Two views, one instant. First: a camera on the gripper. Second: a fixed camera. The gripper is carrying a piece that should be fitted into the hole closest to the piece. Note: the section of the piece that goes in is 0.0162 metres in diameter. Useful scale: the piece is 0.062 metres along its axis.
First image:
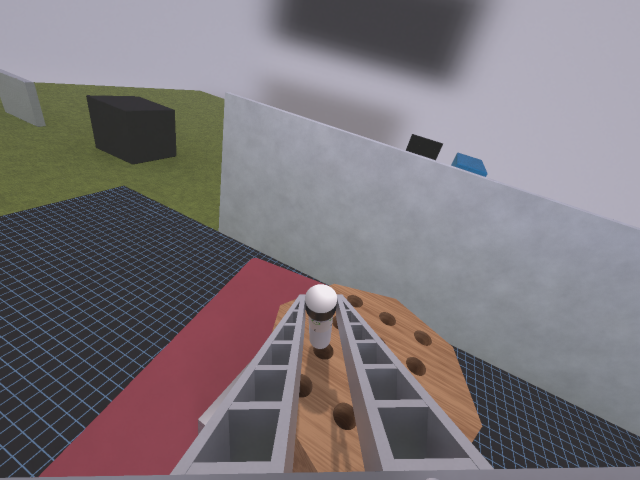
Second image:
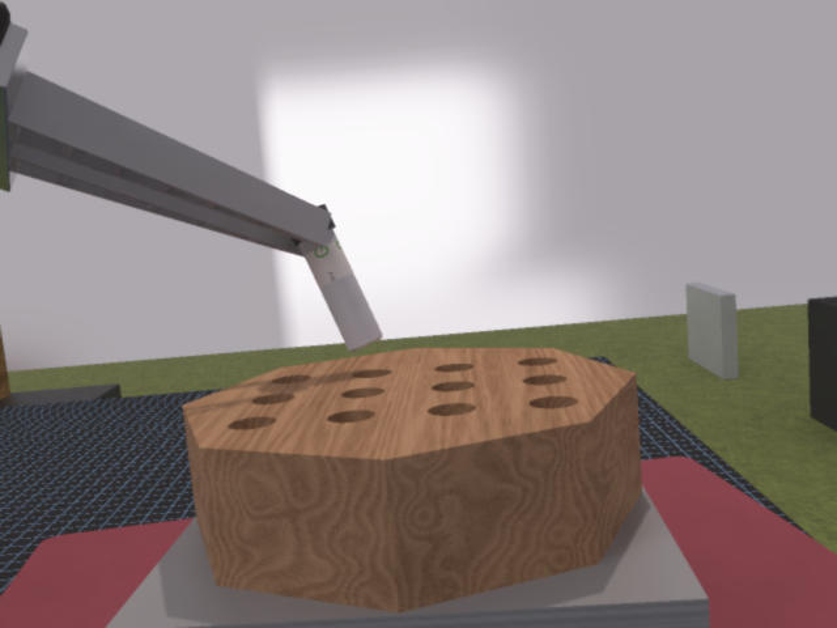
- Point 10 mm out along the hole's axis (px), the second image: (370, 350)
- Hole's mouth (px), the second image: (372, 373)
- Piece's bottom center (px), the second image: (366, 344)
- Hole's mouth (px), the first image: (323, 350)
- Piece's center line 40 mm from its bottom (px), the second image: (326, 259)
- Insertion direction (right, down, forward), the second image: [0.08, 0.99, 0.14]
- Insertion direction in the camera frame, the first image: [-0.23, 0.83, 0.52]
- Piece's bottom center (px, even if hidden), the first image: (320, 338)
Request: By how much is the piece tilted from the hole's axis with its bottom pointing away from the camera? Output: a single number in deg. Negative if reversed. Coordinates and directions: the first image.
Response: 19.5
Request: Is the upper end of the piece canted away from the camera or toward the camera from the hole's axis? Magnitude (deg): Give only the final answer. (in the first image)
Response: Toward, 19.5°
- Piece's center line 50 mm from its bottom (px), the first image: (320, 307)
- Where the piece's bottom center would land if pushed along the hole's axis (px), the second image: (369, 371)
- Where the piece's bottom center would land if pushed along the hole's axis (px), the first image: (316, 348)
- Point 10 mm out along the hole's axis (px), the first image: (326, 342)
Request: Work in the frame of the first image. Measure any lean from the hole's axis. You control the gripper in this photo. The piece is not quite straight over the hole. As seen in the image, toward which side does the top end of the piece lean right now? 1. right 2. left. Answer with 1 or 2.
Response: 2
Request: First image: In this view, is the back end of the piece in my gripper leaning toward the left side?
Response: Yes
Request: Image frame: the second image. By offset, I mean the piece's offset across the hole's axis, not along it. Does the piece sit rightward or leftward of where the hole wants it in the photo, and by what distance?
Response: Leftward, 1 mm
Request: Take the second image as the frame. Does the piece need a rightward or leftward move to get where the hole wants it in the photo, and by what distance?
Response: Rightward, 1 mm
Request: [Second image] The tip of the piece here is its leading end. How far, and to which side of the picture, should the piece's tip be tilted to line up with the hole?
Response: 19.8° to the left
